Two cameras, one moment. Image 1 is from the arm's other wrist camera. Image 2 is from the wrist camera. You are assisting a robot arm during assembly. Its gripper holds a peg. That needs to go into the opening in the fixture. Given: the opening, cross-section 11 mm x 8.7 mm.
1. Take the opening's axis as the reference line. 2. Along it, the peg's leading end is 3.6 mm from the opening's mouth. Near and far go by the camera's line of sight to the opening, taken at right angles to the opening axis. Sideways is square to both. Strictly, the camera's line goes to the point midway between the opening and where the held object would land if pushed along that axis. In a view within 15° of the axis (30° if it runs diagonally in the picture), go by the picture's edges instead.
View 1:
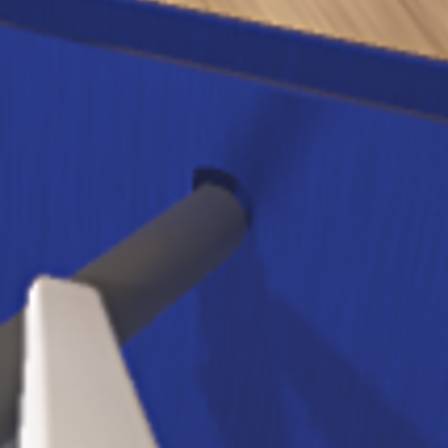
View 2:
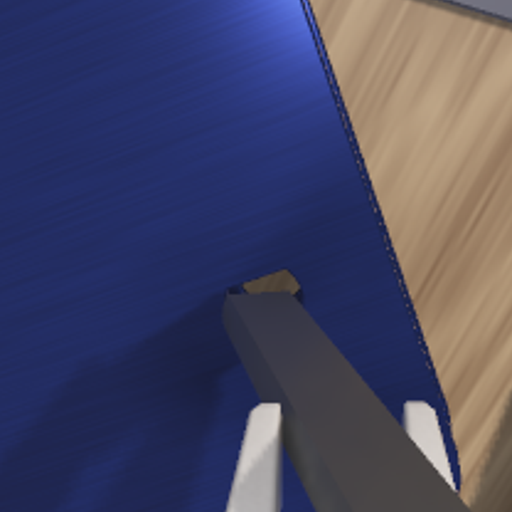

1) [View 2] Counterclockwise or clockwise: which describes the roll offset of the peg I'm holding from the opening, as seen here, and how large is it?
Clockwise, 19°.

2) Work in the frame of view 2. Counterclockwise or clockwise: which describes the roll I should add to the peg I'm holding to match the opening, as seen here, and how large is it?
Counterclockwise, 19°.

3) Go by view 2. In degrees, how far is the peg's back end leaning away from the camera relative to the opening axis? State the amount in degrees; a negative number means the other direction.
-7

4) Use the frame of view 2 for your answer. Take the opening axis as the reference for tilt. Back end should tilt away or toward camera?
away
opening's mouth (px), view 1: (212, 205)
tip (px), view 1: (207, 223)
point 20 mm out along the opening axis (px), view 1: (155, 275)
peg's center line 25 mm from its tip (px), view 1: (140, 274)
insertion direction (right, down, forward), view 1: [0.50, -0.48, 0.72]
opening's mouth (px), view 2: (263, 300)
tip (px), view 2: (259, 313)
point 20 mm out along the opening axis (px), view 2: (253, 343)
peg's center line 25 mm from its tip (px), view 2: (288, 358)
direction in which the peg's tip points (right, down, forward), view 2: [-0.16, -0.30, 0.94]
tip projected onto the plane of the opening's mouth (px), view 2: (261, 306)
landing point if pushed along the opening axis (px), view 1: (217, 211)

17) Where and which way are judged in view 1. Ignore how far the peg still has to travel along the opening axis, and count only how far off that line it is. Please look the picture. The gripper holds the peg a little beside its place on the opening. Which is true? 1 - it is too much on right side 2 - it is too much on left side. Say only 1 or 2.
1

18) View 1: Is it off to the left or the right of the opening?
right
